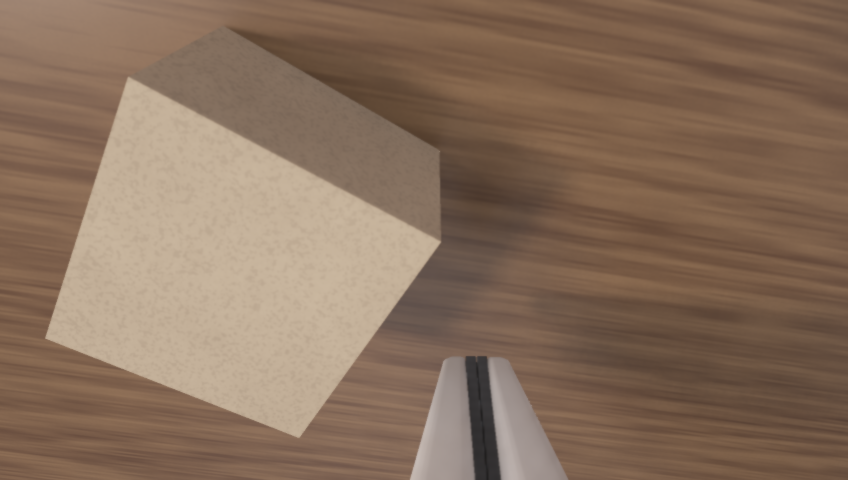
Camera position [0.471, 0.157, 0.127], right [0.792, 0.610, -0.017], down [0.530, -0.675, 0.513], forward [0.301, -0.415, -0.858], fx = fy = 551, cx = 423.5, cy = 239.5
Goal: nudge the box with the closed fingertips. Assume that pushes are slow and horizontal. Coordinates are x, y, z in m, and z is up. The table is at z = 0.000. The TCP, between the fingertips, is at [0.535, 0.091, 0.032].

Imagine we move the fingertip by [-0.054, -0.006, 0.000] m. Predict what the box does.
It slides along with almost no turn.
